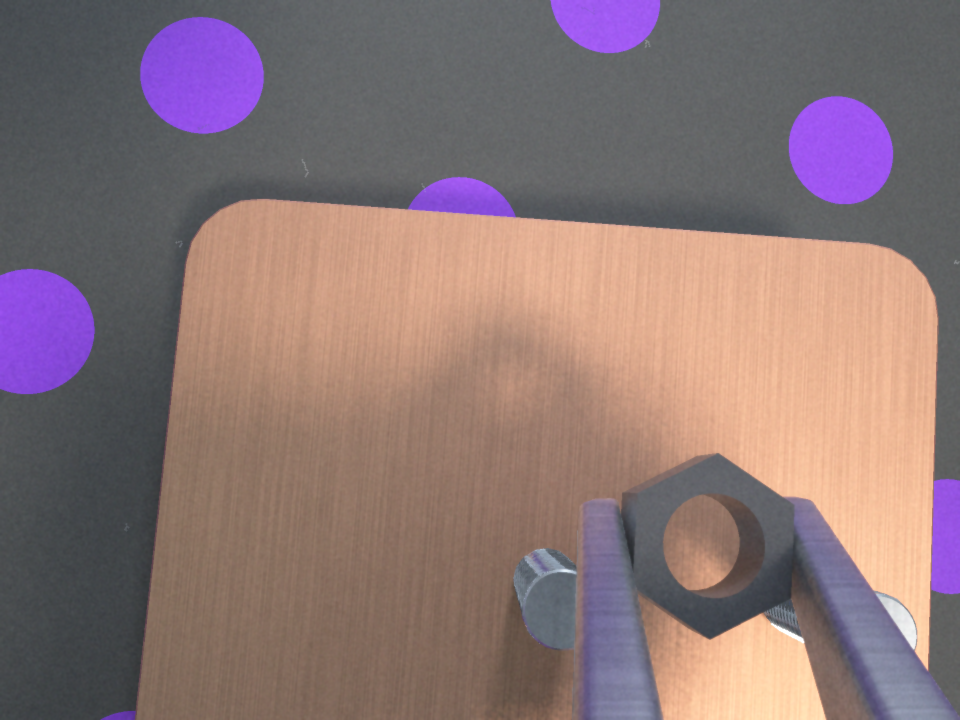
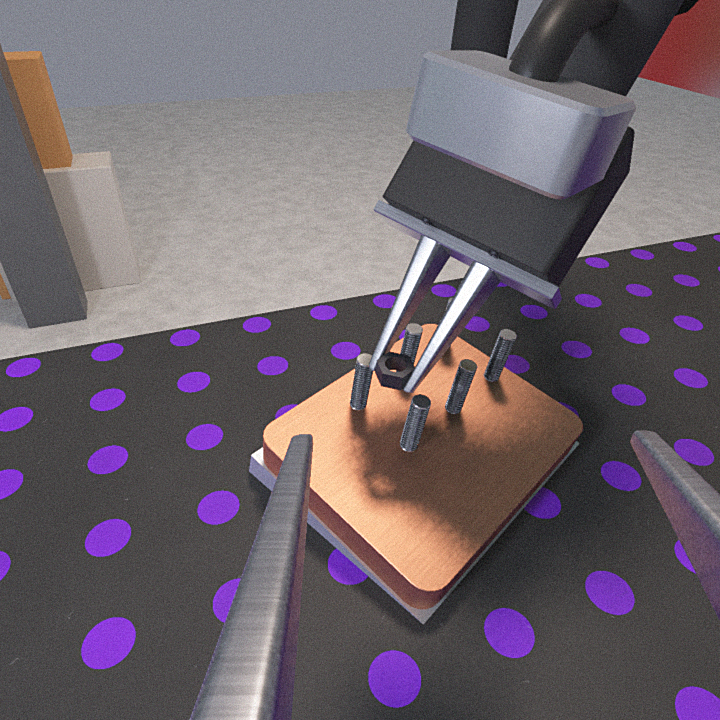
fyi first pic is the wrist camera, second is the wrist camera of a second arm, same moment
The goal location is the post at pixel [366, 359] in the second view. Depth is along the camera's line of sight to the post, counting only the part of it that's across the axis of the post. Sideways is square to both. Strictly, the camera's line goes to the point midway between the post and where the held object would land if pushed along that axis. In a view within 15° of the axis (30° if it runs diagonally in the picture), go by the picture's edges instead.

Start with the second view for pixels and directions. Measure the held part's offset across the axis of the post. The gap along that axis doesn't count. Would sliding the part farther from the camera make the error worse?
No
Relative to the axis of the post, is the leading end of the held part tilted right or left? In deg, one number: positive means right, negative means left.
3
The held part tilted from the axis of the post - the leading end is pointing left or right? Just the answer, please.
right
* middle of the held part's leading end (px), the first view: [692, 541]
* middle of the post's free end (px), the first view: [878, 634]
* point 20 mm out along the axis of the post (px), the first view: [954, 665]
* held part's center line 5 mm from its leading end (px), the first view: [704, 543]
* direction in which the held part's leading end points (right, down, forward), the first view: [-0.05, 0.13, 0.99]
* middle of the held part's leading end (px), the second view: [394, 377]
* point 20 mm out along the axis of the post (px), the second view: [371, 330]
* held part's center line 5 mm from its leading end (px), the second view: [395, 369]
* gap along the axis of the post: 13 mm
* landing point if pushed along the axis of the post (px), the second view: [389, 396]
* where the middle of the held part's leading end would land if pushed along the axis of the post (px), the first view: [670, 534]
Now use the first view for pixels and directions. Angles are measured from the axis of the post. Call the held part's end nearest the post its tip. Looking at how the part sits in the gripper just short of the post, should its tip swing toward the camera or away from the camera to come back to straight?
Its tip should swing 3° away from the camera.
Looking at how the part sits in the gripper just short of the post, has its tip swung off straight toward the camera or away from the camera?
Its tip has swung 3° toward the camera.
